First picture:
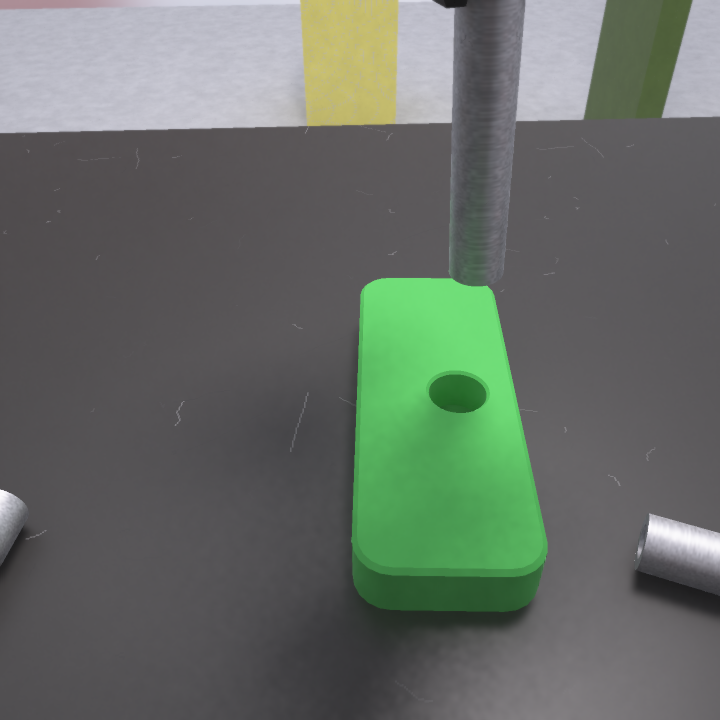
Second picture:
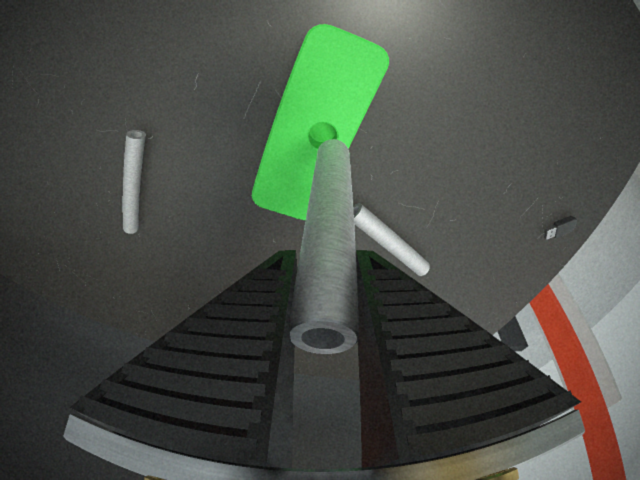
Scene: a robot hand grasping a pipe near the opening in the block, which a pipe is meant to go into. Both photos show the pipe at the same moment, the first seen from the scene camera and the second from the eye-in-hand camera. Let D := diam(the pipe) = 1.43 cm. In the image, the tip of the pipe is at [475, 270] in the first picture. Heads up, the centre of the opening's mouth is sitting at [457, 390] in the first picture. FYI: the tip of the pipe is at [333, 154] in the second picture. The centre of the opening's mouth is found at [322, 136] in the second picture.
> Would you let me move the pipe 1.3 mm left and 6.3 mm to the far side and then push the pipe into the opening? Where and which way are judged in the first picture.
No. That move goes the wrong way. Tilt the pipe's rear end 2.9° right, pivoting on its tip. Shift the pipe 1.3 mm left and 6.3 mm to the near side. Then slide it straight in.
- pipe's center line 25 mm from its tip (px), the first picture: [480, 184]
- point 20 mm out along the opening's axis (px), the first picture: [463, 336]
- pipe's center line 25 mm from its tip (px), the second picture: [332, 180]
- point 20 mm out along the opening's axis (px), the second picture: [323, 149]
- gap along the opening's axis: 37.2 mm
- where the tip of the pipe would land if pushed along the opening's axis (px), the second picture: [330, 129]
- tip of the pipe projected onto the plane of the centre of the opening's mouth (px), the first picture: [463, 377]
